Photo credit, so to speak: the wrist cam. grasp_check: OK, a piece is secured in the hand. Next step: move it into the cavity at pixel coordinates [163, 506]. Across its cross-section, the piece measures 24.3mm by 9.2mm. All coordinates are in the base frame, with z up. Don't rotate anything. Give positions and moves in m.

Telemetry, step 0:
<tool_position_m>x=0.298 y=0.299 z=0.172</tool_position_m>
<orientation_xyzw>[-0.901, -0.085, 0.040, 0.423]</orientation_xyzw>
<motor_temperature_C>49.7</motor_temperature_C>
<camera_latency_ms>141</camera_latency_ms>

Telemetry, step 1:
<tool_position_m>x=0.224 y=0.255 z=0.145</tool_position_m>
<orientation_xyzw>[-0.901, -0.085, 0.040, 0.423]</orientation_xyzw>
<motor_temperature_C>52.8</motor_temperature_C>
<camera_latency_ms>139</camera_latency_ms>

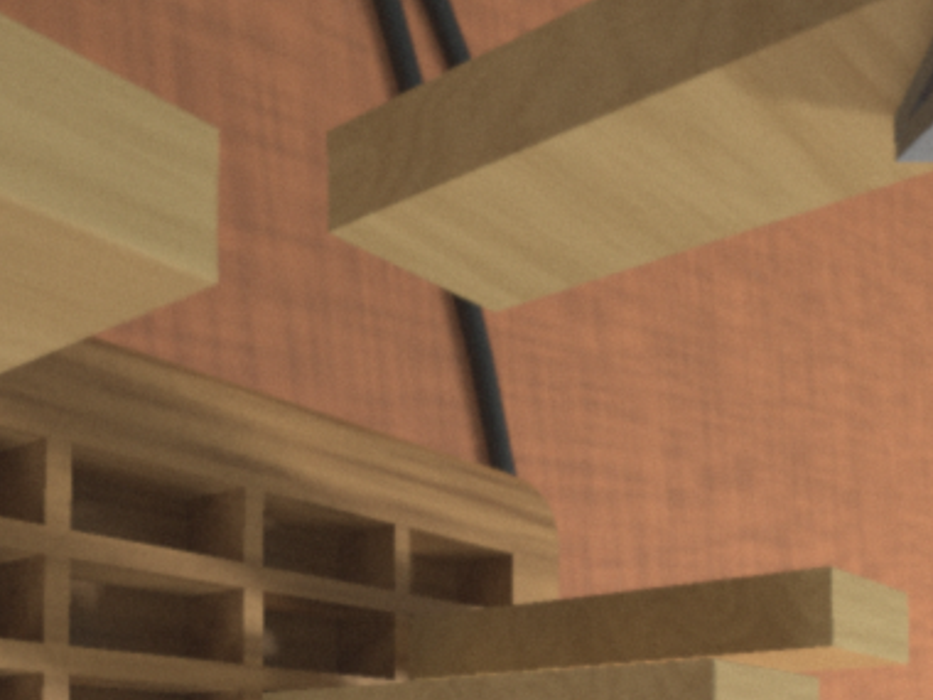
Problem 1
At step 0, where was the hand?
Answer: x=0.298 y=0.299 z=0.172

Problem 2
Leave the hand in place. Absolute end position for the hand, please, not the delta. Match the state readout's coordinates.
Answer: x=0.224 y=0.255 z=0.145

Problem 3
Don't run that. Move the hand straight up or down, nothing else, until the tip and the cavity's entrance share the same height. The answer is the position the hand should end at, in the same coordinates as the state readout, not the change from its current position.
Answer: x=0.224 y=0.255 z=0.103

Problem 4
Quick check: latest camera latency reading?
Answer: 139 ms
